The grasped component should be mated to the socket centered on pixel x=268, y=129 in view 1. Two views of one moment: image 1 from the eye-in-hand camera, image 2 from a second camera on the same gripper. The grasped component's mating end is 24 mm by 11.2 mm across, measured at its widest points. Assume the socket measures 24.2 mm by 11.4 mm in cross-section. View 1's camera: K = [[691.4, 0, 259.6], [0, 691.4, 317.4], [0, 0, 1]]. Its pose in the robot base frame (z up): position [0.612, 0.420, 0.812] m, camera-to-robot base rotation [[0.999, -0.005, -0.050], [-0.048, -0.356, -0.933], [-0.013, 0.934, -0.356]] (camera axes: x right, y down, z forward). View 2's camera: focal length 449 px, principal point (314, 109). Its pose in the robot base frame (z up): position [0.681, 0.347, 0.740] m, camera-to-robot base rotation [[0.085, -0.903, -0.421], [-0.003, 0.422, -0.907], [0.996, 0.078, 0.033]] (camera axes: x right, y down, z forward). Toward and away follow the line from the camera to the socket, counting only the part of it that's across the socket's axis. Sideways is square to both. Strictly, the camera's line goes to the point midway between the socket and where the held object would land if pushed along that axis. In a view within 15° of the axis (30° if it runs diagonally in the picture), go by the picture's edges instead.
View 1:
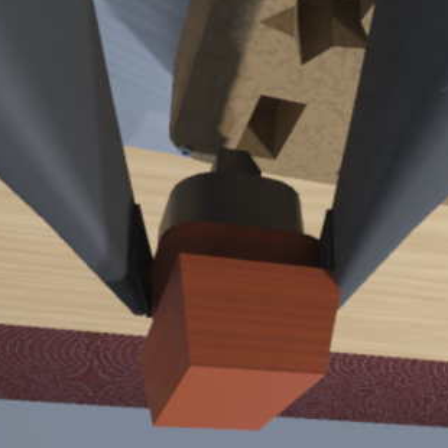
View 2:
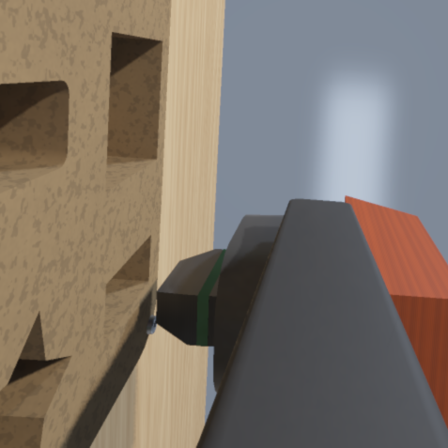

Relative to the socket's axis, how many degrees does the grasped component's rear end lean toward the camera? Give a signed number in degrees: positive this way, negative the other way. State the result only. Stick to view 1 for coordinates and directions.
2
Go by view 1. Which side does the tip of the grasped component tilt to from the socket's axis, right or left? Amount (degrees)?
3° left
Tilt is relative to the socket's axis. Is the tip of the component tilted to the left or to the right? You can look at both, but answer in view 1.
The tip is tilted to the left.
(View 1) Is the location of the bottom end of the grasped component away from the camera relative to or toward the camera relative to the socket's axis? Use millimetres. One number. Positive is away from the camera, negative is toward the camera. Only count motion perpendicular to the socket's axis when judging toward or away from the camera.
9.9
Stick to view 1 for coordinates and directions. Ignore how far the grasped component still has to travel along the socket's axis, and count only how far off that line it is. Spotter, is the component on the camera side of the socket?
No
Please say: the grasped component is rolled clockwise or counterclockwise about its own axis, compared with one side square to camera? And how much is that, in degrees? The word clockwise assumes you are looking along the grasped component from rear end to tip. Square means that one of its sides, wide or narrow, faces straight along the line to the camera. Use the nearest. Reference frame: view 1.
15° clockwise
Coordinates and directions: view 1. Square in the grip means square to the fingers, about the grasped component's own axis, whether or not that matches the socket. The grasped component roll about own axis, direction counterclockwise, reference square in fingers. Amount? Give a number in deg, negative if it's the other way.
-15
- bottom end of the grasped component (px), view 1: (225, 167)
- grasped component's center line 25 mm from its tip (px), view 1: (227, 252)
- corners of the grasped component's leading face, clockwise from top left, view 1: (219, 146), (248, 151), (232, 185), (205, 182)
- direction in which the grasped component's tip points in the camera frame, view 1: [-0.03, -0.92, 0.39]
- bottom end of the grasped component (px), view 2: (168, 289)
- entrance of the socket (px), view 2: (130, 282)
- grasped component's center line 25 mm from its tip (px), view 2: (273, 295)
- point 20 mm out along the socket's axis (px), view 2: (226, 288)
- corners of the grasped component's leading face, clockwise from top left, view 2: (179, 260), (178, 288), (155, 323), (156, 291)
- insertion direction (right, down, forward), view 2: [-1.00, -0.08, -0.03]
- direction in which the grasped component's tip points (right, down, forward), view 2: [-1.00, -0.05, 0.02]
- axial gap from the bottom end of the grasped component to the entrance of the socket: 4.7 mm
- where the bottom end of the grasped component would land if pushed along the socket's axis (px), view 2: (148, 288)
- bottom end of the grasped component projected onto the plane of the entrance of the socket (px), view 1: (226, 151)
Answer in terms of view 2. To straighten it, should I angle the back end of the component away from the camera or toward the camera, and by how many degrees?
Away from the camera, 3 degrees
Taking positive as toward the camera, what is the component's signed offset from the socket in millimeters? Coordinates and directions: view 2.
-14.4 mm
